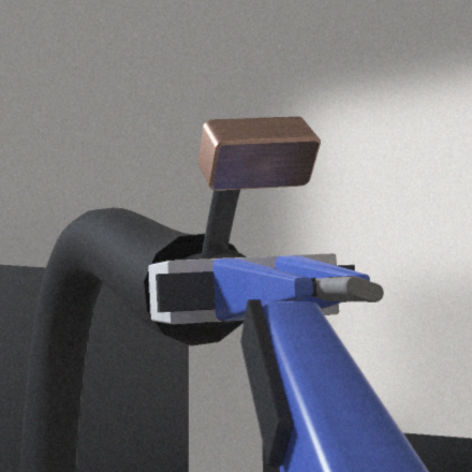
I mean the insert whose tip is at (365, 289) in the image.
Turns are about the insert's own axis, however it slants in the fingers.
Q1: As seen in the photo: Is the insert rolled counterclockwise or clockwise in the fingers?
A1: Clockwise

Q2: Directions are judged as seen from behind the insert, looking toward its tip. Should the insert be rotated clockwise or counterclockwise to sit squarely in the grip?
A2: Clockwise

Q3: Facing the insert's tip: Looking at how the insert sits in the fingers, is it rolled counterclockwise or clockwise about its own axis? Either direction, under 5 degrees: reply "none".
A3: Clockwise

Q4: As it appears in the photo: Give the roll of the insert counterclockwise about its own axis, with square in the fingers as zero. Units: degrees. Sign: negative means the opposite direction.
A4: -20.2
